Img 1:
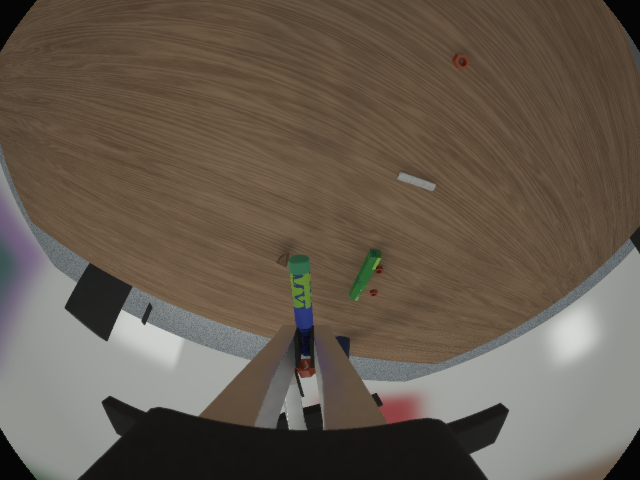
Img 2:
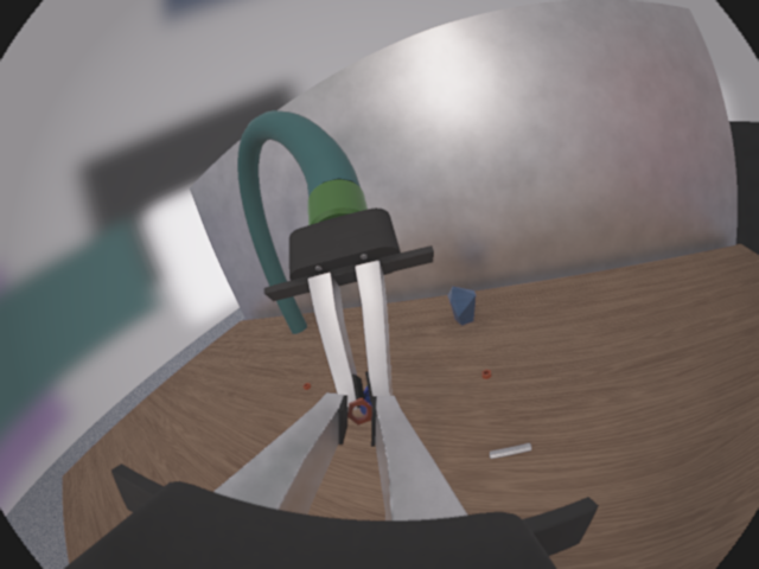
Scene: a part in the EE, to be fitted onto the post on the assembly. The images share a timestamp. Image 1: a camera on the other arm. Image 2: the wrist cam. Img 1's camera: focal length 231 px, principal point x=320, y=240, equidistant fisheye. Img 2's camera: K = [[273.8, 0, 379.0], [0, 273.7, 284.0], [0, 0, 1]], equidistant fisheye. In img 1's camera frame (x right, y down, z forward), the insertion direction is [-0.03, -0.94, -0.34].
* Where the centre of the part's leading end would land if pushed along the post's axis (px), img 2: x=361, y=405
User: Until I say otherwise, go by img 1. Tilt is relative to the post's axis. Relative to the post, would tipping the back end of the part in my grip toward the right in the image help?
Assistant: No
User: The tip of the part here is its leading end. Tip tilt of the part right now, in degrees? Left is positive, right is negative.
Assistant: +13°
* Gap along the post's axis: 9 mm
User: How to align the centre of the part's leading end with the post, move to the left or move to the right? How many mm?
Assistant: Right, 3 mm
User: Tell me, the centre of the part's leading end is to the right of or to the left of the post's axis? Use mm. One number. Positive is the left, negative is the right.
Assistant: 3
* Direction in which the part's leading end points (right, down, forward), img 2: [-0.16, 0.28, 0.95]
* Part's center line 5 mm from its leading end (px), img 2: x=360, y=412
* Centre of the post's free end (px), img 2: x=366, y=409
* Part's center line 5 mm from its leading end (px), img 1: x=306, y=369
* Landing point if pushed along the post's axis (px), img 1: x=303, y=356
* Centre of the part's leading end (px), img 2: x=359, y=410
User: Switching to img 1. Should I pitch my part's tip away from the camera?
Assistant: No.
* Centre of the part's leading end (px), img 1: x=304, y=364
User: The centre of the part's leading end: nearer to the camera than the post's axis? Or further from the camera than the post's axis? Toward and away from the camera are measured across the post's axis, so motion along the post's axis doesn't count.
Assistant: Nearer
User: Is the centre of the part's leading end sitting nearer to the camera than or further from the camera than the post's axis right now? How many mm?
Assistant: Nearer, 3 mm
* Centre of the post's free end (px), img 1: x=307, y=352
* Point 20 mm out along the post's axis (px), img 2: x=362, y=422
